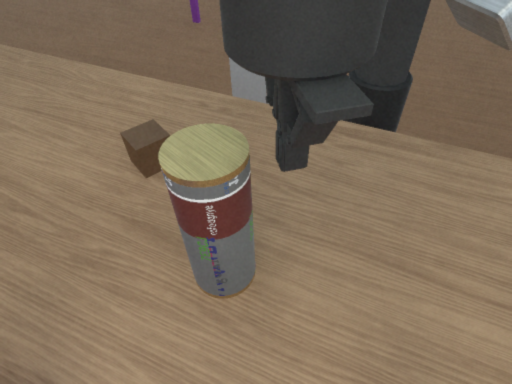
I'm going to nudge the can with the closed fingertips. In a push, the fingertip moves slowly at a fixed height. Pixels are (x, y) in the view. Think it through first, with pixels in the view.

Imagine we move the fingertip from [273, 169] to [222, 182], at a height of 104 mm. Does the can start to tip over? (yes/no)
Center of mass: [216, 221]
The push is 104 mm up, and the edge of the base is 26 mm past the center of mass.
Tipping takes table friction over about 0.2, and most tables have more.
Answer: yes
